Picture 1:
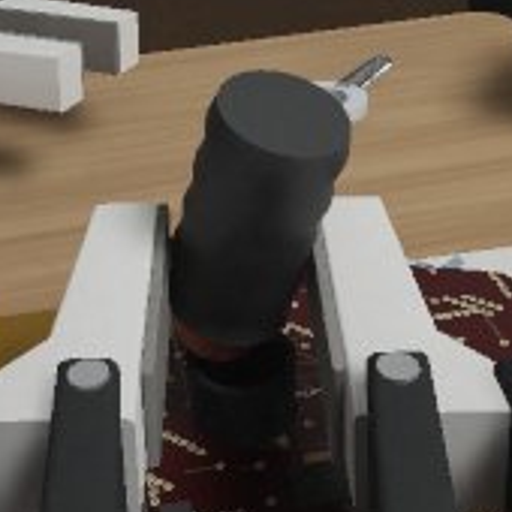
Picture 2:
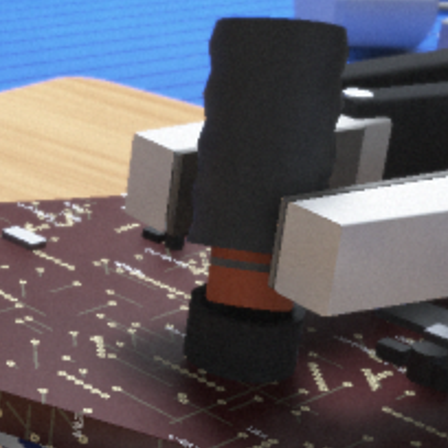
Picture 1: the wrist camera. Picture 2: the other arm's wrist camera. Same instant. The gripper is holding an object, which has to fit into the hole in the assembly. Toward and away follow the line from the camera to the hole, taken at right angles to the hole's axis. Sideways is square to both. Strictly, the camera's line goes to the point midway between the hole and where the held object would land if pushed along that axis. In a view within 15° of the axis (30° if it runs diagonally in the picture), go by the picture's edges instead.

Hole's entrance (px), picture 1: (241, 355)
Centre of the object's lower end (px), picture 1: (214, 329)
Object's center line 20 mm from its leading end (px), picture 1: (245, 233)
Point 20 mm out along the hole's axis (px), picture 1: (236, 237)
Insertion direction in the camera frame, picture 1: [0.04, 0.95, 0.31]
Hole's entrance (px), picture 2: (246, 303)
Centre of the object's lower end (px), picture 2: (248, 304)
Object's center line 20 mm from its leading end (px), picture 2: (263, 171)
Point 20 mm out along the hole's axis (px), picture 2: (265, 180)
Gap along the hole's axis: 2.1 mm
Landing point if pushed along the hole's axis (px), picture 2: (246, 317)
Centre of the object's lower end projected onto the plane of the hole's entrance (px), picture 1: (215, 340)
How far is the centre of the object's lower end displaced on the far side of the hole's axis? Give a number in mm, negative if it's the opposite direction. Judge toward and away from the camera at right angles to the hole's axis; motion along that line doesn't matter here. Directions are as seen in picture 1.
+3.8
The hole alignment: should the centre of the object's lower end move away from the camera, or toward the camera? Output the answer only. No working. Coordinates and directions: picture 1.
Toward
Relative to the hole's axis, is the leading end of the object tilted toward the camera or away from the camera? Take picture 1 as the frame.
Away
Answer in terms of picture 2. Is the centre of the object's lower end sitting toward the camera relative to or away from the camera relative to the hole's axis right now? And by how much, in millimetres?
5.4 mm toward
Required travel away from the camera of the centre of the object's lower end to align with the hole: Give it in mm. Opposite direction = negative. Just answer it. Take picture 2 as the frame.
+5.4
